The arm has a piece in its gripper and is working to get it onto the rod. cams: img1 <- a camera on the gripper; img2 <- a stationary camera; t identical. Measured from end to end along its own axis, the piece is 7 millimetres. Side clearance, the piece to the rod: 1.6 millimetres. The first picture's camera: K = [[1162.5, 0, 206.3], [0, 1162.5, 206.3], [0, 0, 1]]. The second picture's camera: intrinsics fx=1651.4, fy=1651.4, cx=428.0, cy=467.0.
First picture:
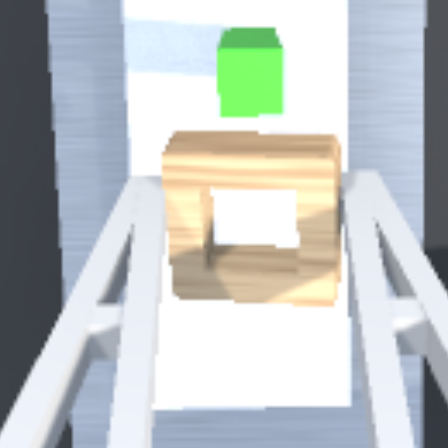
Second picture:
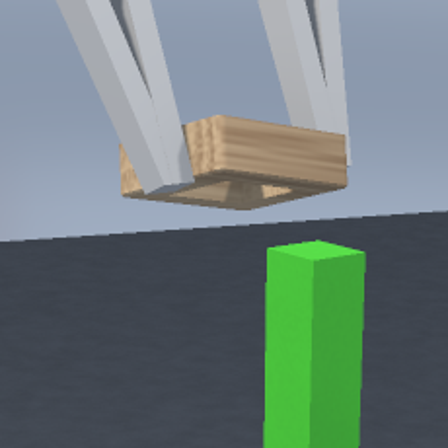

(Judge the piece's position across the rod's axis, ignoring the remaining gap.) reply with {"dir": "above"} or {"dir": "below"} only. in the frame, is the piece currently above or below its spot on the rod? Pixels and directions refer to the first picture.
{"dir": "below"}
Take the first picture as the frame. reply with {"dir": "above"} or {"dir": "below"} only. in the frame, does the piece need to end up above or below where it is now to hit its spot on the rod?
{"dir": "above"}
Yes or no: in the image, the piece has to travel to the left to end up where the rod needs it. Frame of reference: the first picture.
Yes
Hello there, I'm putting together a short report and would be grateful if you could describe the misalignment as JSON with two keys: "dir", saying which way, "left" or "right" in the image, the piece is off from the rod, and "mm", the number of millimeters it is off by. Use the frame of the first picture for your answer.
{"dir": "right", "mm": 1.1}
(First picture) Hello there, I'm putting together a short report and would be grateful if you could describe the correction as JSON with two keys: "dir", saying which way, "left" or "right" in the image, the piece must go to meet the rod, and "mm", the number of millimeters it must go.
{"dir": "left", "mm": 1.1}
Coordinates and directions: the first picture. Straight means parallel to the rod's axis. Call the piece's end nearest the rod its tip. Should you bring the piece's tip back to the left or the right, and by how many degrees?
The left, 10°
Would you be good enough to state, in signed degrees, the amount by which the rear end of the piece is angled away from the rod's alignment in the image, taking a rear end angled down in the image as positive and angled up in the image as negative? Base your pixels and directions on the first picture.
+17°
